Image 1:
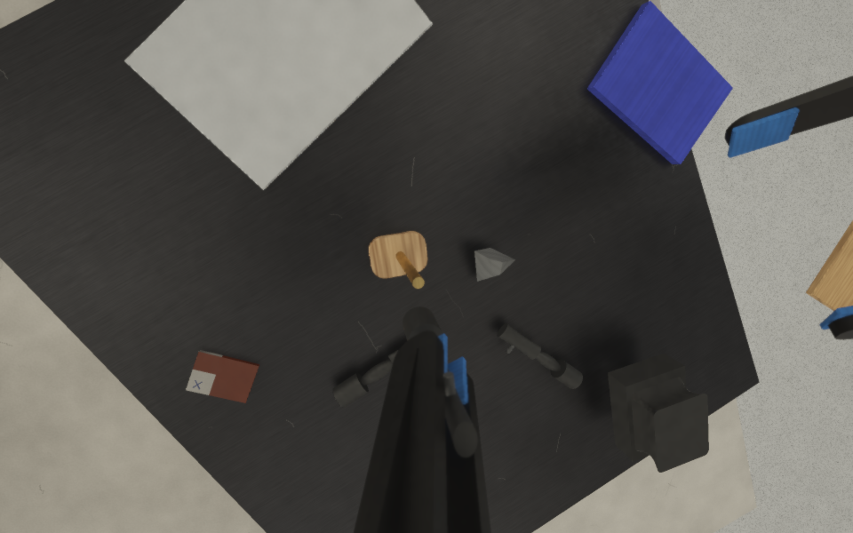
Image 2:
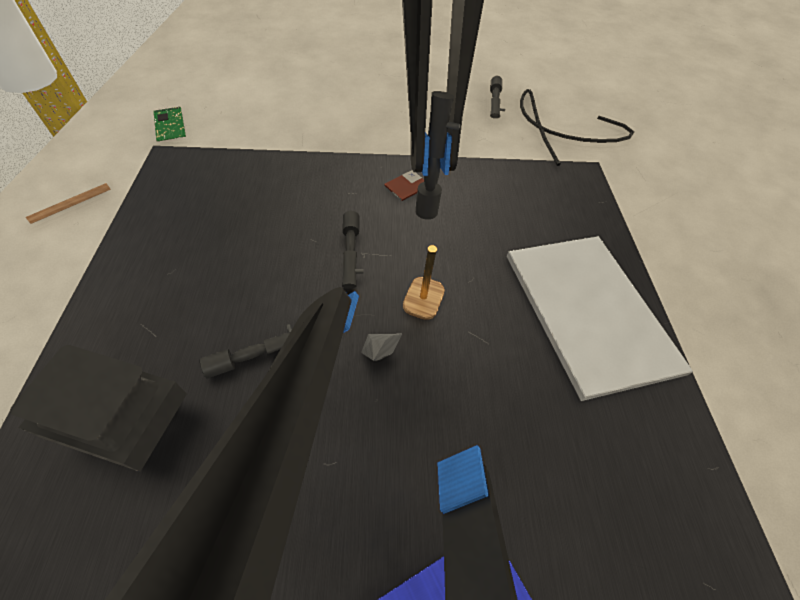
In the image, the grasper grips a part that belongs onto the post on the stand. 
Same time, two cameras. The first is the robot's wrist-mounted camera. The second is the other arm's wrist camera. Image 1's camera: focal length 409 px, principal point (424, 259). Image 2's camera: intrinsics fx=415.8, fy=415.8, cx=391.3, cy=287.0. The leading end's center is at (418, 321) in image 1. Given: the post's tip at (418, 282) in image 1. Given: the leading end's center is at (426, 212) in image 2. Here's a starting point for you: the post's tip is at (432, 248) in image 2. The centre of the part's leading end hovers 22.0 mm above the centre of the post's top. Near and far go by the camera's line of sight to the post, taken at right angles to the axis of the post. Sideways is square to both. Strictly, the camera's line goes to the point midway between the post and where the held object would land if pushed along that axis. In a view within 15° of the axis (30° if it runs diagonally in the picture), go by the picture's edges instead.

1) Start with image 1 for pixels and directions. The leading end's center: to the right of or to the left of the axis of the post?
Left
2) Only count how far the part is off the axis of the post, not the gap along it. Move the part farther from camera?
No
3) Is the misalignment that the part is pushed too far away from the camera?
Yes
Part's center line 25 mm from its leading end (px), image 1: (430, 352)
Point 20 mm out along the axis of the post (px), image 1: (428, 297)
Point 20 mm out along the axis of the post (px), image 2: (436, 225)
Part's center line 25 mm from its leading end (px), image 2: (431, 175)
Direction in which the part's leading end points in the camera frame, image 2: [-0.04, 0.61, 0.79]
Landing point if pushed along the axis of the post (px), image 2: (422, 238)
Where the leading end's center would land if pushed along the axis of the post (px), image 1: (408, 302)
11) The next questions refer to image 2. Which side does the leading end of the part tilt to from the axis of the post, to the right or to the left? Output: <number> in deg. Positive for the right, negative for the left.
0.7
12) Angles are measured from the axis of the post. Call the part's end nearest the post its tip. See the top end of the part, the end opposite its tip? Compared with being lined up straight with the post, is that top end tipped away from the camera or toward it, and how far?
Away from the camera, 2.5 degrees.
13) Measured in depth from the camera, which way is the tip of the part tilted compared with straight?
Toward the camera
